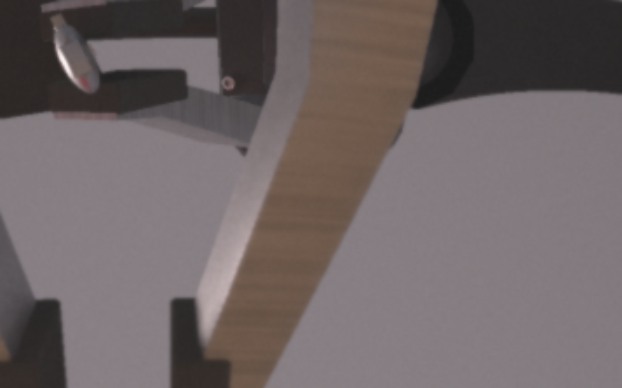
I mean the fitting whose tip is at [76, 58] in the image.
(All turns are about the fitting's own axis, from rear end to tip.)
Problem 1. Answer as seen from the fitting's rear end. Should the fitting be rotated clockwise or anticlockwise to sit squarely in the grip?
Anticlockwise

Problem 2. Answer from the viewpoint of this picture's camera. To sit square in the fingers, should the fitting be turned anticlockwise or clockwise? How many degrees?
20° clockwise
